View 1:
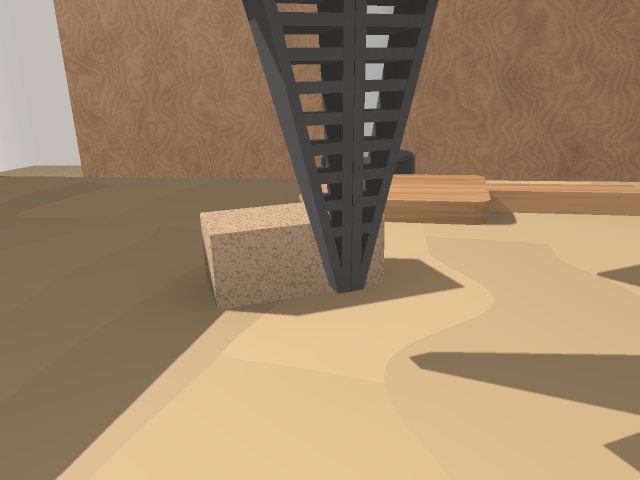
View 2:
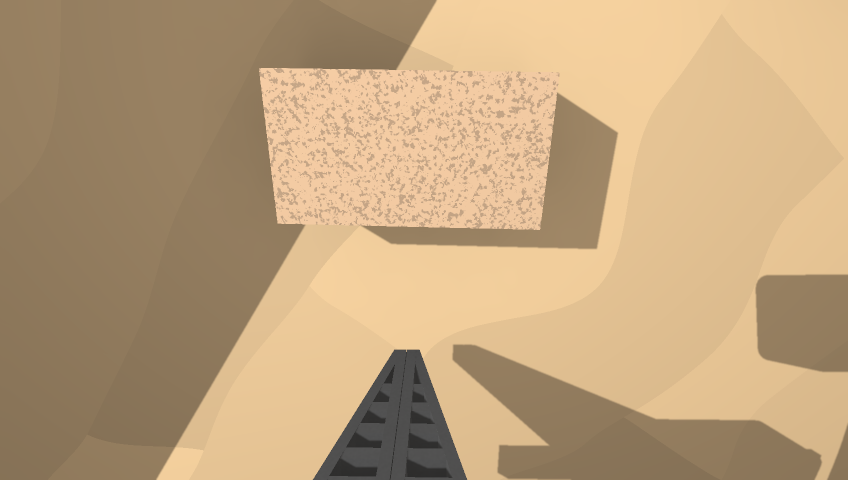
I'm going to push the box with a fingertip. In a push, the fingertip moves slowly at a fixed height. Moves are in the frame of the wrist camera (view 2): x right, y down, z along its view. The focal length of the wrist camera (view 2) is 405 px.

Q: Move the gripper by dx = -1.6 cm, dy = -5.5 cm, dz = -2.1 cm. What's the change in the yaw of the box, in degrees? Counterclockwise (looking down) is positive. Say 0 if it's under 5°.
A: -19
